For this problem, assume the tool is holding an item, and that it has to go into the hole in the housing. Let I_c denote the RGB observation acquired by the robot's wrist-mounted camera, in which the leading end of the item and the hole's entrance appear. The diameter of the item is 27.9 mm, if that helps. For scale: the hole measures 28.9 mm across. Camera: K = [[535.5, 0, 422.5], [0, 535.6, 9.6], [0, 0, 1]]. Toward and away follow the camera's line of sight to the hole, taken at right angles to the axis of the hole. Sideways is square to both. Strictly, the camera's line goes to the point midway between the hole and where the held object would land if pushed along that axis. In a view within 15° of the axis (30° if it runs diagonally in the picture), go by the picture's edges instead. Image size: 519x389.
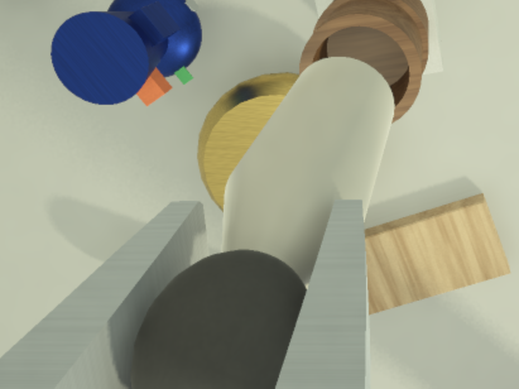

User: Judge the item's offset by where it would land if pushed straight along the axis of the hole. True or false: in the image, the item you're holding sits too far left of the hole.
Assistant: True
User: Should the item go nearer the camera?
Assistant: Yes
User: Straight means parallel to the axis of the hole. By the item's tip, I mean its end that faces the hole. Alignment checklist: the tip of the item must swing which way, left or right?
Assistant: left
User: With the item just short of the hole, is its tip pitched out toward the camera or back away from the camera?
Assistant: Out toward the camera
